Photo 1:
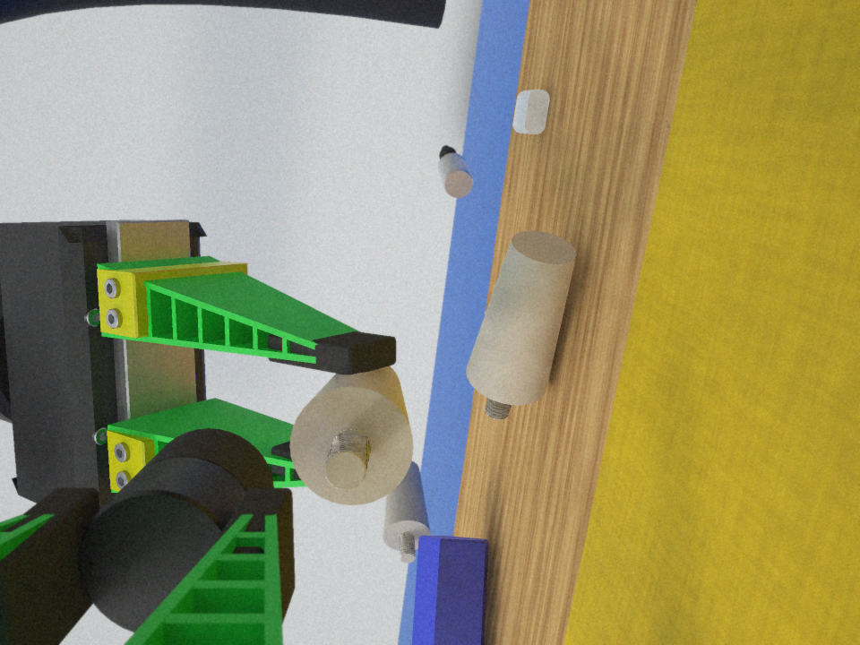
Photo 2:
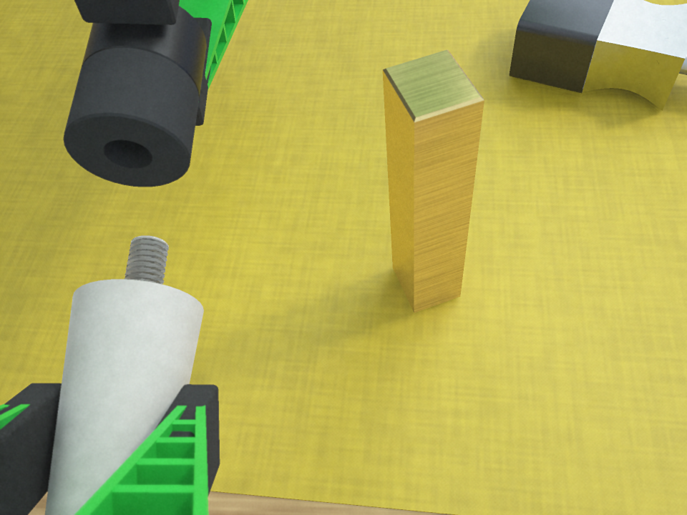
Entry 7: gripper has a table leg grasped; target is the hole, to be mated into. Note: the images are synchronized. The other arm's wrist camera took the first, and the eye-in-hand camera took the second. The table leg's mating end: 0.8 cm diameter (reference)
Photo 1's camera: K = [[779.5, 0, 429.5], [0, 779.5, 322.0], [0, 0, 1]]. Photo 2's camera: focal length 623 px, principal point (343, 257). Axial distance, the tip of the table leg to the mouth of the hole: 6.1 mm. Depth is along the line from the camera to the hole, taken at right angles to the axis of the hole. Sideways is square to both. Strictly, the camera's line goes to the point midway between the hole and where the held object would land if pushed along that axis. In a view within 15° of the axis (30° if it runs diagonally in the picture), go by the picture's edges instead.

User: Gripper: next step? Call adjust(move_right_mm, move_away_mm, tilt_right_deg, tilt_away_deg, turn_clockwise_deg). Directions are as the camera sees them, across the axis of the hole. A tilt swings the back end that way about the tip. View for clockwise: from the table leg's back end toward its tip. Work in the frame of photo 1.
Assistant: adjust(-20.3, 11.1, 0, 0, 0)

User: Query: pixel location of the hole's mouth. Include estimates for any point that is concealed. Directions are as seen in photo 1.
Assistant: (212, 487)

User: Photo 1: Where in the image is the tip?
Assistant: (345, 470)

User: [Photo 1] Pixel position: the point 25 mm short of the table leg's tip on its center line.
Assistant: (355, 431)

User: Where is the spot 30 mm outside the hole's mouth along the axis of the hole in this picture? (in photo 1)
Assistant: (248, 436)

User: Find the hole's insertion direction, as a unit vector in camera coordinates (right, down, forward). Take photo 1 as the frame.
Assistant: [0.01, 0.16, -0.99]

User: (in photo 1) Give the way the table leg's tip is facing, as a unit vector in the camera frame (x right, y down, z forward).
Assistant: [0.01, 0.16, -0.99]

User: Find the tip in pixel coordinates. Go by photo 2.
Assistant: (150, 243)

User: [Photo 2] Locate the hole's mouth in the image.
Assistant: (128, 154)

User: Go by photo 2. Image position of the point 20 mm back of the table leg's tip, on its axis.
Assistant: (135, 333)

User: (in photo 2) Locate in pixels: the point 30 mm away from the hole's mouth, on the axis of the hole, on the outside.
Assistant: (98, 306)

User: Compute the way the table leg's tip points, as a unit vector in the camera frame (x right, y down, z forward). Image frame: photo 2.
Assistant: [0.00, -0.89, 0.46]

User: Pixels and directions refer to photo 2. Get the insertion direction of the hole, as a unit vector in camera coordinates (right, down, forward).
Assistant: [0.00, -0.89, 0.46]

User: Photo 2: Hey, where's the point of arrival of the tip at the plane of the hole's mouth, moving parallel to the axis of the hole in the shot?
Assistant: (154, 219)

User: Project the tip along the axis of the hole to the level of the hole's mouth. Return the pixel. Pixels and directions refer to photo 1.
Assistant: (342, 482)

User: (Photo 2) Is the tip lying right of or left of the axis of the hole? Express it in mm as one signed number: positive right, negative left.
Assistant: 7.0
